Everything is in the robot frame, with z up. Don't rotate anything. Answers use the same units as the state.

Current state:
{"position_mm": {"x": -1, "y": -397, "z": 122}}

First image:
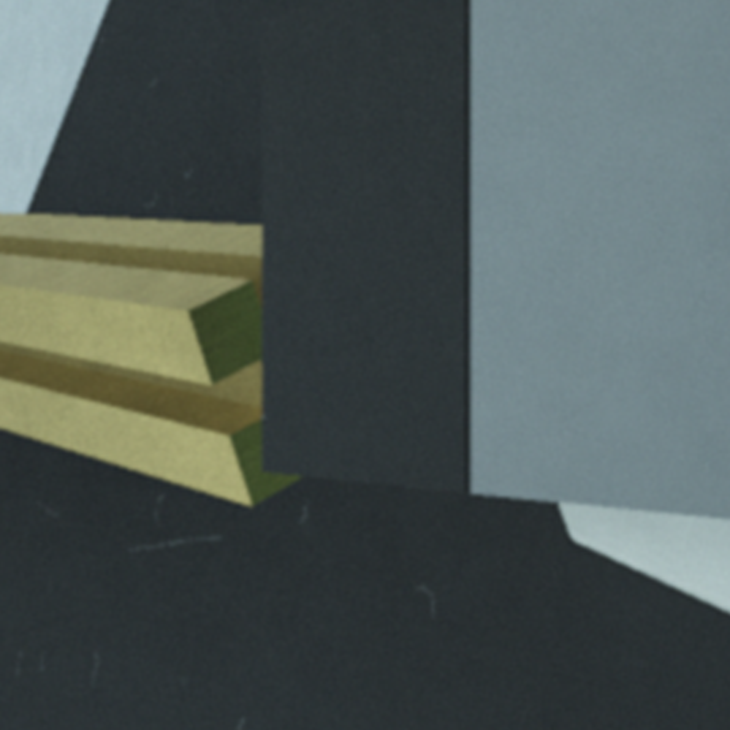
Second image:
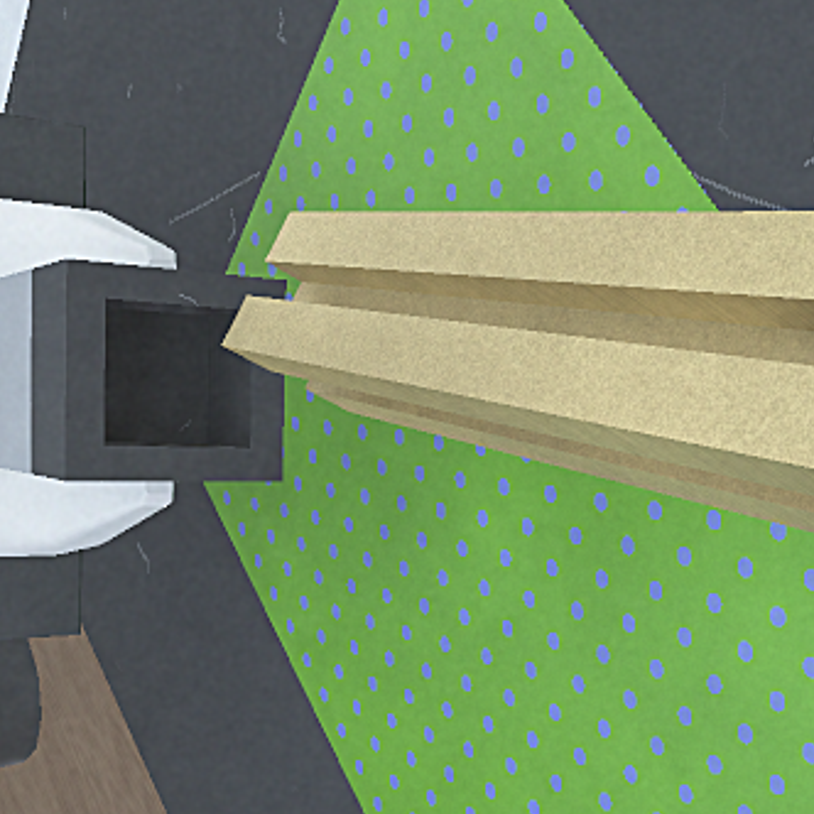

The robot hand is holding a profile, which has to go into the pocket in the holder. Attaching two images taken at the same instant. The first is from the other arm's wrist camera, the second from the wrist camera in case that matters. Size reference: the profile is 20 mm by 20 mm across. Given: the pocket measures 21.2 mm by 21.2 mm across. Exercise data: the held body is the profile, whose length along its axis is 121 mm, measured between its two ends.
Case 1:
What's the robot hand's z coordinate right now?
122
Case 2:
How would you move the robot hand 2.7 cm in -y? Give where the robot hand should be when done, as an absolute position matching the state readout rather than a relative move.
{"x": -1, "y": -424, "z": 122}
